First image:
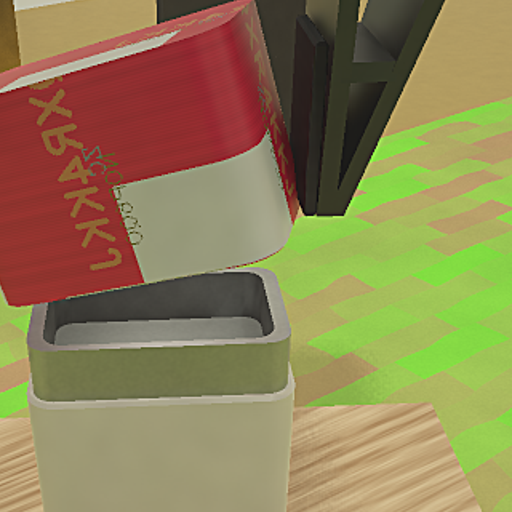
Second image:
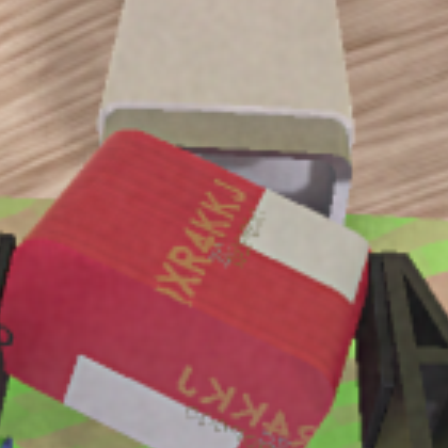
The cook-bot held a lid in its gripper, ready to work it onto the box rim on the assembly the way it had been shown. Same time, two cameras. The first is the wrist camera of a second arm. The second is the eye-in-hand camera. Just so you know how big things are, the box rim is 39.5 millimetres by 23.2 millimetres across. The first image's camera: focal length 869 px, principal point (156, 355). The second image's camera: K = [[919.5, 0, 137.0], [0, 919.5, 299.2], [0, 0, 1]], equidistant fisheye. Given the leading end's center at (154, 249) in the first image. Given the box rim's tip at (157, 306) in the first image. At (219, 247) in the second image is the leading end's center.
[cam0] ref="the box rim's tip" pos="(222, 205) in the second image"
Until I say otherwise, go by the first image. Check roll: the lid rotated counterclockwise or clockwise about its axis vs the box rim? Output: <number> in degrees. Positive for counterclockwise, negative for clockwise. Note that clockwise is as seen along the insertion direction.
-16
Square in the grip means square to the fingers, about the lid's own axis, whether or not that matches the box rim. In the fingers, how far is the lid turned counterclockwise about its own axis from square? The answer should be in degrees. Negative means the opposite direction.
-17
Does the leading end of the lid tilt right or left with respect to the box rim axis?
right
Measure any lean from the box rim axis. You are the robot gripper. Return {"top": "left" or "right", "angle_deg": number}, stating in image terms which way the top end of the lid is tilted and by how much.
{"top": "left", "angle_deg": 15}
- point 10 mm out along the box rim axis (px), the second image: (220, 249)
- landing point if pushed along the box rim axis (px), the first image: (156, 305)
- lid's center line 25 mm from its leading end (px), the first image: (100, 85)
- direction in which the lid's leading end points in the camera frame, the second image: [0.36, -0.60, 0.72]
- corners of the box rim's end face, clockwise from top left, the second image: (95, 142), (355, 155), (336, 263), (103, 250)
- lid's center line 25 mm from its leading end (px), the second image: (163, 353)
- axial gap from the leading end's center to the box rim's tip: 10 mm
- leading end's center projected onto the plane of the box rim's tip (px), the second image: (221, 204)
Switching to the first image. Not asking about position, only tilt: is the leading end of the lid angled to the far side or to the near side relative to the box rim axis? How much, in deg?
near side, 8°
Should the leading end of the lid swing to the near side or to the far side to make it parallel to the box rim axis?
far side
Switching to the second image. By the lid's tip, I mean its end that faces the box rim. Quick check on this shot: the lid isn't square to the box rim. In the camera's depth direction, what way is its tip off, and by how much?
Away from the camera, 8°
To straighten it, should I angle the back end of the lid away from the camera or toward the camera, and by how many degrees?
Away from the camera, 8 degrees
